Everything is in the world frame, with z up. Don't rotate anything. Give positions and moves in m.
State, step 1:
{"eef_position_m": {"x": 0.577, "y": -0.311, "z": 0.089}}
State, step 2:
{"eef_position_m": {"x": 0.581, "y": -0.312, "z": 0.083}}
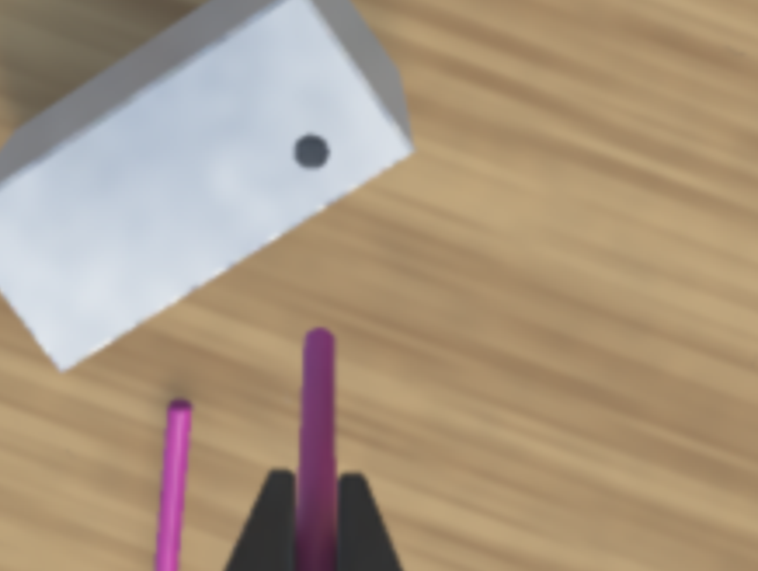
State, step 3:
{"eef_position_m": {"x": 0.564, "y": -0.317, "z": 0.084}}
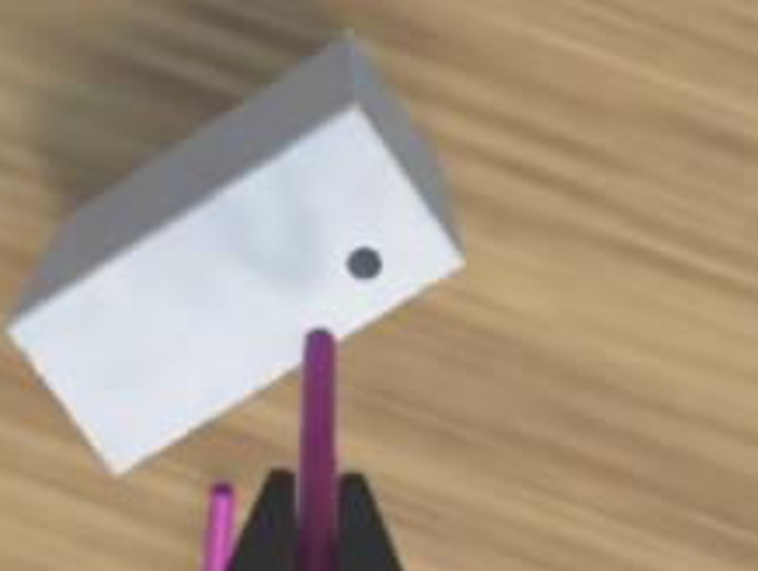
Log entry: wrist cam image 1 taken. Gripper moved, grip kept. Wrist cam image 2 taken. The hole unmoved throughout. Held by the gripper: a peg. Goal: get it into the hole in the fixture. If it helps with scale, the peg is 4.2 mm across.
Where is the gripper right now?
{"x": 0.564, "y": -0.317, "z": 0.084}
